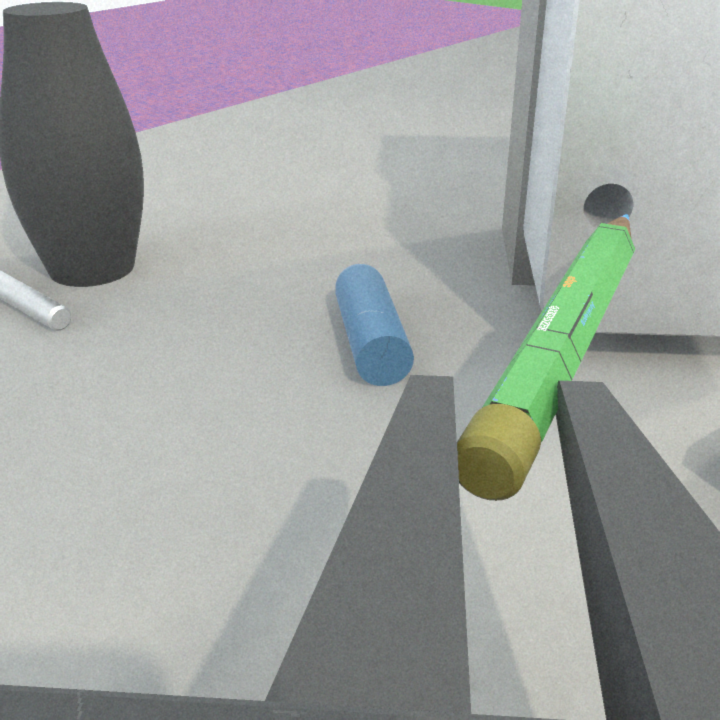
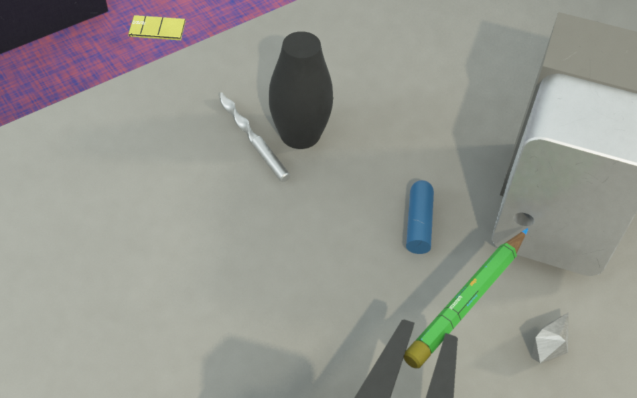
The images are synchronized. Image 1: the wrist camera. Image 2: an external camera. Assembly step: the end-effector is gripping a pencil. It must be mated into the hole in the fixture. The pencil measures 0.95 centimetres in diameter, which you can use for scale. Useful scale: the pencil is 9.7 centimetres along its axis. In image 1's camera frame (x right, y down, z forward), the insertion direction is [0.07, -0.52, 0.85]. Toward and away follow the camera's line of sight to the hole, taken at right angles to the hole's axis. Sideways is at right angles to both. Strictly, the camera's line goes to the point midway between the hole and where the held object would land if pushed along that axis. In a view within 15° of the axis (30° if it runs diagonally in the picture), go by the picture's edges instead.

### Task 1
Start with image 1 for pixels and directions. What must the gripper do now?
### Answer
Swing the pencil's tail end 17° right and 12° farther from the camera, pivoting on its leading end. Move the pencil 2.4 mm left and 1.6 mm closer to the camera. Then slide it straight in.
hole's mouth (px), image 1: (608, 207)
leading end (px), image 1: (626, 216)
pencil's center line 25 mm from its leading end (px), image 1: (602, 259)
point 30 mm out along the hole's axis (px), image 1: (636, 266)
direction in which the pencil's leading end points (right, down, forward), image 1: [0.42, -0.45, 0.79]
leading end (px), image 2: (527, 228)
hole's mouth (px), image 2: (523, 219)
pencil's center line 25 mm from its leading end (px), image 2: (499, 260)
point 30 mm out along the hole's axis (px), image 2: (511, 267)
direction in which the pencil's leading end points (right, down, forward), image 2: [0.65, -0.59, 0.48]
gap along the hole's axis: 4.9 mm
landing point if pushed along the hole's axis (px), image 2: (529, 221)
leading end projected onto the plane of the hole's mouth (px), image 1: (621, 208)
